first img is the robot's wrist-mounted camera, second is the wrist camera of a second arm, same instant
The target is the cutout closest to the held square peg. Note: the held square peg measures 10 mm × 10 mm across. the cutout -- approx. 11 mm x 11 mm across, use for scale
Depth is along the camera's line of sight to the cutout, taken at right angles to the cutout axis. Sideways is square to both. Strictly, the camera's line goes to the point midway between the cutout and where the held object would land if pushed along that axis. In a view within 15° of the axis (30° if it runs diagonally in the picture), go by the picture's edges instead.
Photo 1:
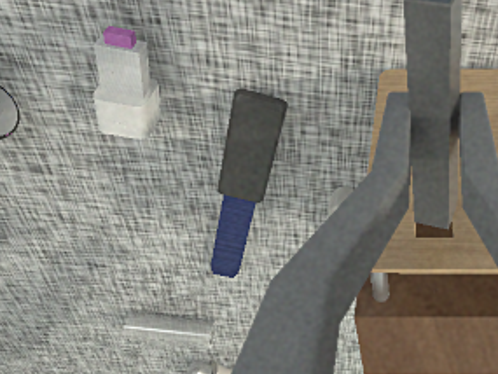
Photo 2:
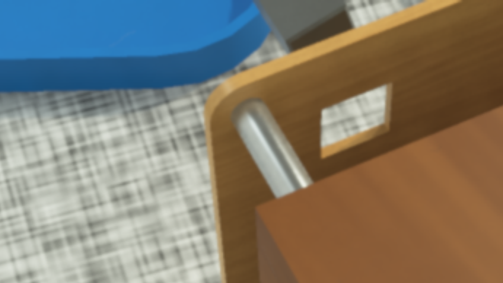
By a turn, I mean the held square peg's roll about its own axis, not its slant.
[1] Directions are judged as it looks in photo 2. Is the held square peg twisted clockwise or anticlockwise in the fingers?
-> anticlockwise
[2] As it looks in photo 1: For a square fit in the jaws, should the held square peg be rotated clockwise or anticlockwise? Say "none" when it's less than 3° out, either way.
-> anticlockwise
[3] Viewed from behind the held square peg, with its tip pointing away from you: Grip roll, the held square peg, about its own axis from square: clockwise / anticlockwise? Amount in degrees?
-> clockwise, 16°
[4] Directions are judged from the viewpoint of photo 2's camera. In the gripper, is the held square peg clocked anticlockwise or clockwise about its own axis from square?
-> anticlockwise
